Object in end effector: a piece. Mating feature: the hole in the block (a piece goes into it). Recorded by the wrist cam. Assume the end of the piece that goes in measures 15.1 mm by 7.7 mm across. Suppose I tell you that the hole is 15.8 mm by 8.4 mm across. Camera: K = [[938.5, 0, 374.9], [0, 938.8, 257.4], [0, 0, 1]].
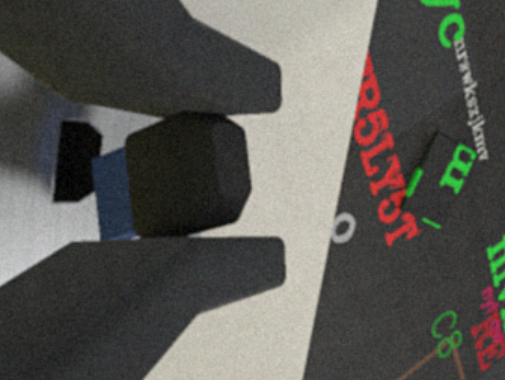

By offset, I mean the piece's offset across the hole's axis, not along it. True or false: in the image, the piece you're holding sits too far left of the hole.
False

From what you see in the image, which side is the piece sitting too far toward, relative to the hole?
The right

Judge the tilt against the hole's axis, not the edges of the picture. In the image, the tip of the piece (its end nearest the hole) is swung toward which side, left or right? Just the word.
left

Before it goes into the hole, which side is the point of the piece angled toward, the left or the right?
It's angled toward the left.

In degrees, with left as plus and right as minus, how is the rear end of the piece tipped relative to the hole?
-13°

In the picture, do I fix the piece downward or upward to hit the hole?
Fix it upward in the picture.

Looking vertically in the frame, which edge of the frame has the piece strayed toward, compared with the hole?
The bottom edge

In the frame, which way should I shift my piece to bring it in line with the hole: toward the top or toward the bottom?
top

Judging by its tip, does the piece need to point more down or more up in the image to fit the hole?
up
